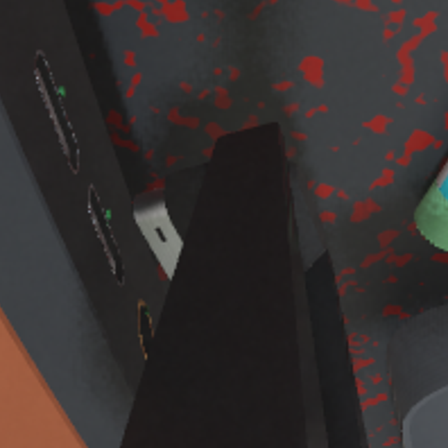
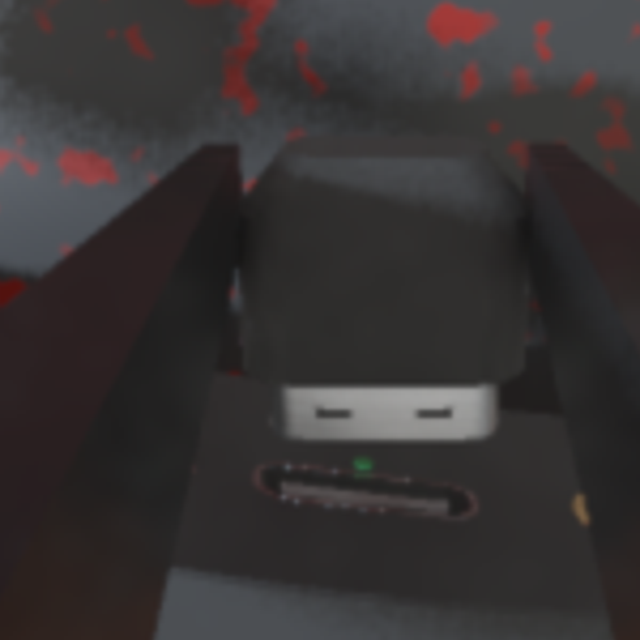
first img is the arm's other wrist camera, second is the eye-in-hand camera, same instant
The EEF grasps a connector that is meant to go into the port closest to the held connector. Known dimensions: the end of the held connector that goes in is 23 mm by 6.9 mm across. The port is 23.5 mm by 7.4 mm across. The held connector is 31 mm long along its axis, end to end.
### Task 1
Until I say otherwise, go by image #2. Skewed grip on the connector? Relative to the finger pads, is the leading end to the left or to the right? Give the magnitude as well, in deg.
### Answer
0°
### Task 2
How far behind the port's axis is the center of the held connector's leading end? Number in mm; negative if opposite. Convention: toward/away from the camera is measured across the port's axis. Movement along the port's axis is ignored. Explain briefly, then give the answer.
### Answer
Image #2: leading end at (384, 424), port at (366, 491)
Image #1: leading end at (157, 244), port at (106, 237)
Let g be the gap along the axis, d the offset away from image #2's camera, and s the offset to the right in image #2
s ≈ 0.5 mm
In image #2 it looks 7.3 mm out along the axis: 0.89 g + 0.46 d = 7.3
In image #1 it looks 2.9 mm across the axis (down is positive): -0.6 d + 0.8 s = 2.9
Solving: g = 10.4 mm, d = -4.2 mm
=> -4.2
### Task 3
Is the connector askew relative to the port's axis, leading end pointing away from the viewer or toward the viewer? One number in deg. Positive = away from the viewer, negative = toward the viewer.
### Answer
6
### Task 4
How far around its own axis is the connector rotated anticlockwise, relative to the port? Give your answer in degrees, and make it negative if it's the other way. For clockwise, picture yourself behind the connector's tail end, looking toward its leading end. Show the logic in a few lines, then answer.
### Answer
Across its leading end, its midline runs from (272, 423) to (495, 423)
Matched to the port, that would run from (272, 426) to (494, 420)
So it's rolled about 3° clockwise
=> -3
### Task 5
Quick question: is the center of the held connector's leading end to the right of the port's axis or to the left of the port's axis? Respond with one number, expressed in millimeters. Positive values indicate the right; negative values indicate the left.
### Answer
0.5
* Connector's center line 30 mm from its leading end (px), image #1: (309, 208)
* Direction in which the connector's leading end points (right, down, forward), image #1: [-0.95, 0.22, 0.21]
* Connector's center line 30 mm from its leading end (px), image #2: (384, 151)
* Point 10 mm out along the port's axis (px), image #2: (381, 410)
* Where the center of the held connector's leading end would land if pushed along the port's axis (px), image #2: (367, 509)
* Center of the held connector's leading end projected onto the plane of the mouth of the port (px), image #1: (105, 252)
